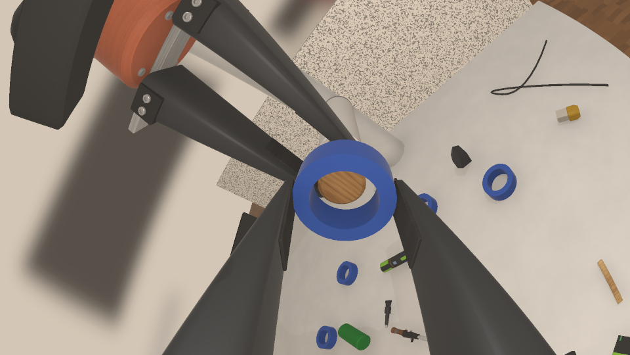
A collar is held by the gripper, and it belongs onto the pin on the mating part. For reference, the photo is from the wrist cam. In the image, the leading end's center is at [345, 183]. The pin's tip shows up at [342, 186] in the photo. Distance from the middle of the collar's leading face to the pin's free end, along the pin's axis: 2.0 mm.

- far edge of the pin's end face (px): [342, 203]
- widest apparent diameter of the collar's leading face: 94 px
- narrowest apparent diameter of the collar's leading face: 81 px
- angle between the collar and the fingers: 5 degrees
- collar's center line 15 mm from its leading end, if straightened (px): [346, 200]
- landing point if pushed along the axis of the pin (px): [345, 181]
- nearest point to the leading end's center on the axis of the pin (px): [342, 188]

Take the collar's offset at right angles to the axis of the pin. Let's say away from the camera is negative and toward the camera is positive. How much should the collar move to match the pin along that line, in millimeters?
-2.7 mm

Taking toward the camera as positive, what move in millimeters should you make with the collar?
-2.7 mm
